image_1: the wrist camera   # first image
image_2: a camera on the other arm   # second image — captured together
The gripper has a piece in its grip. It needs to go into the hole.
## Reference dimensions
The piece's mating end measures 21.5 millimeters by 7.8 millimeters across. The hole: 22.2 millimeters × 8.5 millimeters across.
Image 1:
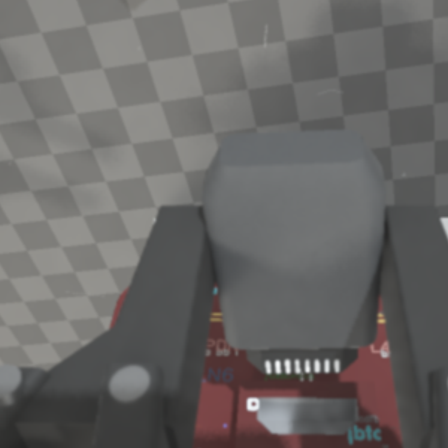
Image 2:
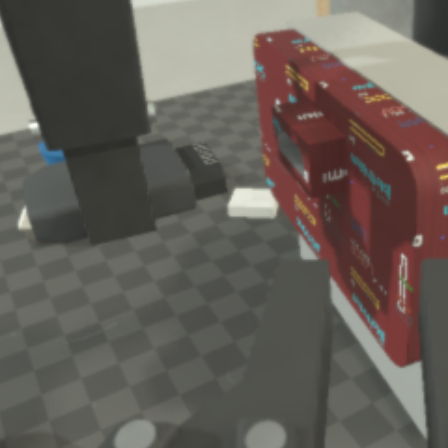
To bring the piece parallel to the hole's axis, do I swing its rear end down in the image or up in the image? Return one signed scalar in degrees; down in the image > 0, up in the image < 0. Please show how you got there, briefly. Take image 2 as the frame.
Tip at (214, 163)
30 mm back along its center line: (106, 190)
If it were straight, that would be at (104, 186)
The difference has a component of 4.3 px down in the image
At about 3.77 px/mm, that's 4.3 / 3.77 = 1.1 mm
Its rear end leans asin(1.1 / 30) = 2° that way, so its tip points up in the image
So: -2
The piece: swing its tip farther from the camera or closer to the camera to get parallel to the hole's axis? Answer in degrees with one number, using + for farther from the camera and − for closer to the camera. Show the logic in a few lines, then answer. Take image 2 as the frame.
If it were straight, the piece would be seen about 80° from end-on
It's seen about 79° from end-on
Its rear end leans 80 - 79 = 1° closer to the camera, so its tip points farther from the camera
So: -1
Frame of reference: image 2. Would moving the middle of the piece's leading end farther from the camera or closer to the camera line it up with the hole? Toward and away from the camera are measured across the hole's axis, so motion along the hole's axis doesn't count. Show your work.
Image 2: tip at (214, 163), hole at (290, 150)
Image 1: tip at (302, 356), hole at (307, 415)
Let g be the gap along the axis, d the offset away from image 2's camera, and s the offset downward in image 2
s ≈ -0.7 mm
In image 2 it looks 22.0 mm out along the axis: 0.96 g + 0.29 d = 22.0
In image 1 it looks -1.2 mm across the axis (right is positive): 0.87 d - 0.49 s = -1.2
Solving: g = 23.5 mm, d = -1.8 mm
So: farther
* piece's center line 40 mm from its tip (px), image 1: (293, 195)
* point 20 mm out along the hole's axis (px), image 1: (308, 361)
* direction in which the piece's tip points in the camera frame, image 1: [0.07, 0.80, 0.60]
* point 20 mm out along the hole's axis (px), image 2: (225, 164)
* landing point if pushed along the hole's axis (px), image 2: (291, 148)
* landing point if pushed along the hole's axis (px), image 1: (302, 421)
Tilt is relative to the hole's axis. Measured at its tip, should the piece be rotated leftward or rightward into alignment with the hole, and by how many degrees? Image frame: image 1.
Leftward, 2°
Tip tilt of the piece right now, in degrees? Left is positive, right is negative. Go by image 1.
-2°
